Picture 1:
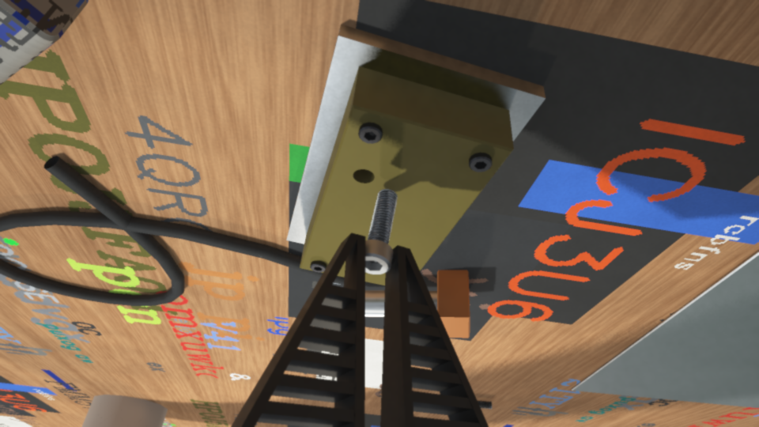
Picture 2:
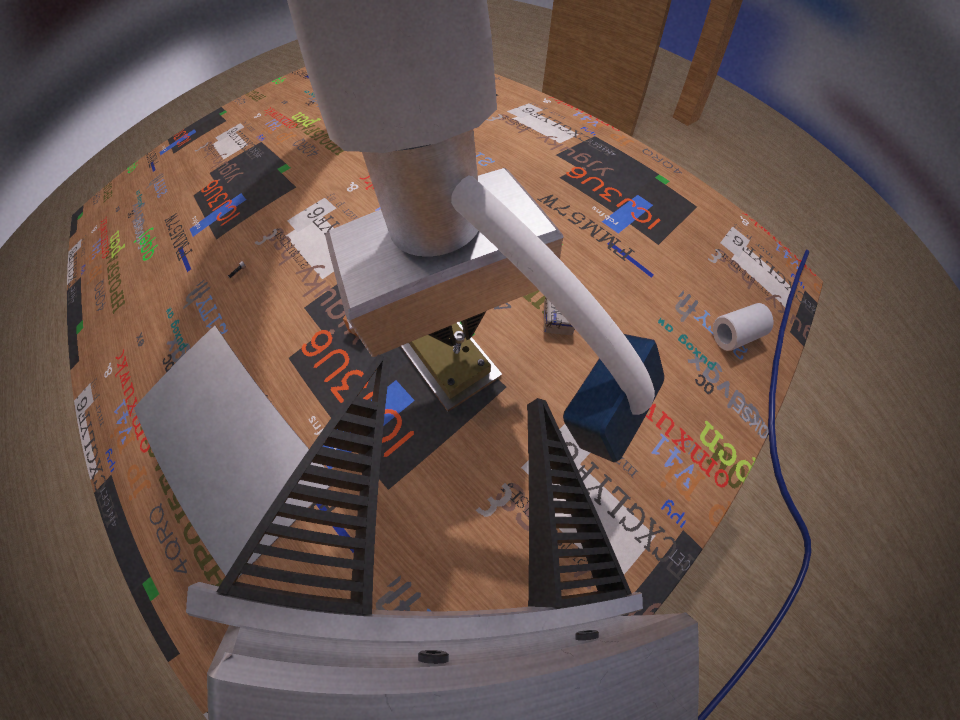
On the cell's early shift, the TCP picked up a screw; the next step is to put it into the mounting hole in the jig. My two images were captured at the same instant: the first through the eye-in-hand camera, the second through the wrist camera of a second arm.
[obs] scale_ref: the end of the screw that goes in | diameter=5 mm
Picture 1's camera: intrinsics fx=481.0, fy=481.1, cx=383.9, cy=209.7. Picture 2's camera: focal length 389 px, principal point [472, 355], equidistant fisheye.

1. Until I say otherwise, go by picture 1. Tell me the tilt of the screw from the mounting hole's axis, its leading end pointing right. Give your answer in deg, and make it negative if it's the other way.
+5.5
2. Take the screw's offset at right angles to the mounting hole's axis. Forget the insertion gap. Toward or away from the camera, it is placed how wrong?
Too far away from the camera
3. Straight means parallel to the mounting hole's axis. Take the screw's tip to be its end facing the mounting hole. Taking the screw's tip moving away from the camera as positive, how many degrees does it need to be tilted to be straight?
-4.5°
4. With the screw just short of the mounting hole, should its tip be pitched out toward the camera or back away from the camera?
Out toward the camera
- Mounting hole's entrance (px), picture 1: [363, 176]
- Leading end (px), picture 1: [388, 195]
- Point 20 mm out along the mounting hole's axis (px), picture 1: [354, 245]
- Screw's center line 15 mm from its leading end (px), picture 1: [377, 243]
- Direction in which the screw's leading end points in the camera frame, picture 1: [0.16, -0.74, 0.65]
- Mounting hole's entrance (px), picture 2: [465, 349]
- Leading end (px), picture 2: [456, 350]
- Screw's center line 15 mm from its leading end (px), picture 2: [458, 340]
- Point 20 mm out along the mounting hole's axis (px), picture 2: [465, 335]
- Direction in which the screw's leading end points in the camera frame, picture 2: [-0.14, 0.48, 0.87]
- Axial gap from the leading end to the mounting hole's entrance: 2 mm
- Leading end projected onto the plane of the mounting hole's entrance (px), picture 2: [456, 352]
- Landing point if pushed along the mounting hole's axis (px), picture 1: [388, 187]
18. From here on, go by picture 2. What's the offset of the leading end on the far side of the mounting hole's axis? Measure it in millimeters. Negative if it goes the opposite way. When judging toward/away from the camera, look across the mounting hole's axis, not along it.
-2
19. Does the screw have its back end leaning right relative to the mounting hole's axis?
Yes
